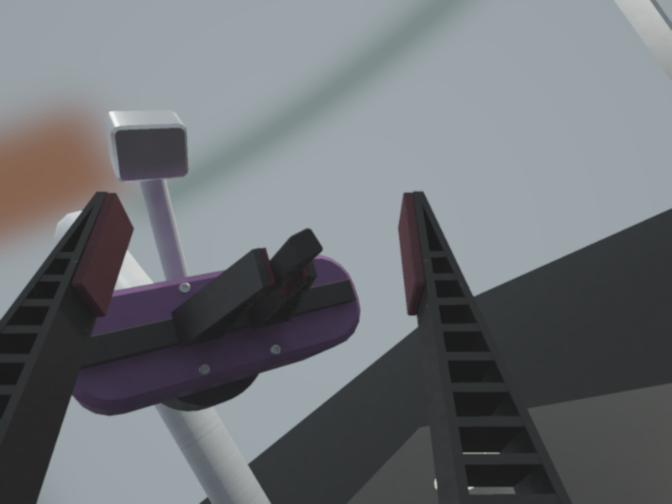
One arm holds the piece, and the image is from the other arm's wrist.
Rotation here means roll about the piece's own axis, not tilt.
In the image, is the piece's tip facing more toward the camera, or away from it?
toward
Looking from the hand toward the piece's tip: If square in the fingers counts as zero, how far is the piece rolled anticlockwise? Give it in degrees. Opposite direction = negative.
-16.6
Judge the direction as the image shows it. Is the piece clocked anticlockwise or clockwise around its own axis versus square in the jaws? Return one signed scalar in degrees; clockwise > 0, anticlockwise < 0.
-16.6
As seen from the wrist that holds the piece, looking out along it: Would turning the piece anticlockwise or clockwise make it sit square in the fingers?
anticlockwise
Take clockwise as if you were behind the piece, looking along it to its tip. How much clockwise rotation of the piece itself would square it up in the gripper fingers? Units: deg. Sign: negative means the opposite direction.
-16.6
